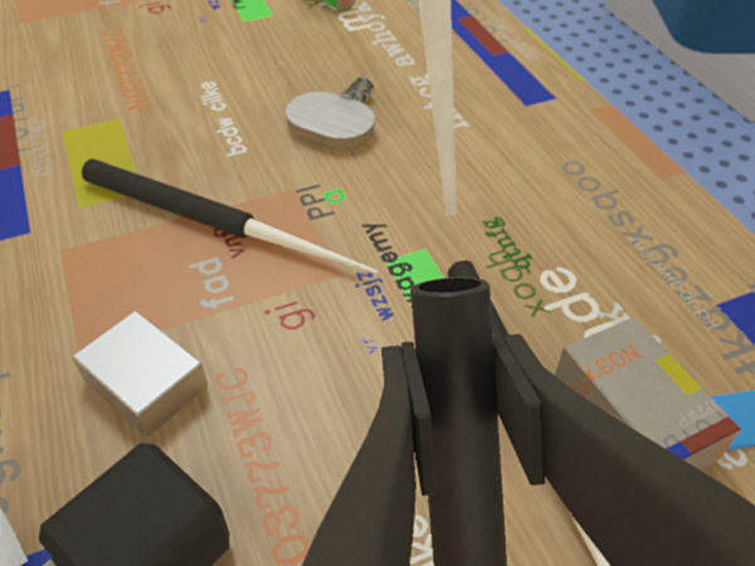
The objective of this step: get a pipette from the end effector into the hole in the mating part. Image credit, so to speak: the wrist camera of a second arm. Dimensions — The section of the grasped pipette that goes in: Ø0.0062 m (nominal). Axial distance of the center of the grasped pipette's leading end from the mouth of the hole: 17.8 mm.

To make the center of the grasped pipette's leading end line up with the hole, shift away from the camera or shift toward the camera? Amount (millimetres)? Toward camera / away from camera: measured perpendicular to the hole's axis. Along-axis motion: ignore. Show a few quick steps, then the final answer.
Tip at [451, 214], hole at [449, 285]
Gap along the axis ≈ 17.8 mm
Pushed straight in, it lands at [461, 362]
Its miss has a component of 75.5 px toward the camera
Scale that way ≈ 1.77 px/mm
Offset = 75.5 / 1.77 = 42.7 mm
So: 42.7 mm away
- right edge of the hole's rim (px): [481, 282]
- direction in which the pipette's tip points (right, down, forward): [0.10, 0.98, 0.19]
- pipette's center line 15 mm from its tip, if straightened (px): [441, 80]
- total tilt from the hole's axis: 0°
